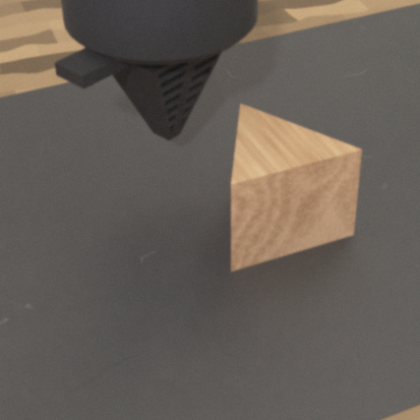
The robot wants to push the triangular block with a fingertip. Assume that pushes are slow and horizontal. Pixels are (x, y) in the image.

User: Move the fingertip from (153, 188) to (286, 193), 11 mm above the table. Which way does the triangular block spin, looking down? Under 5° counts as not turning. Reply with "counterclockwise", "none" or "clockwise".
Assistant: clockwise
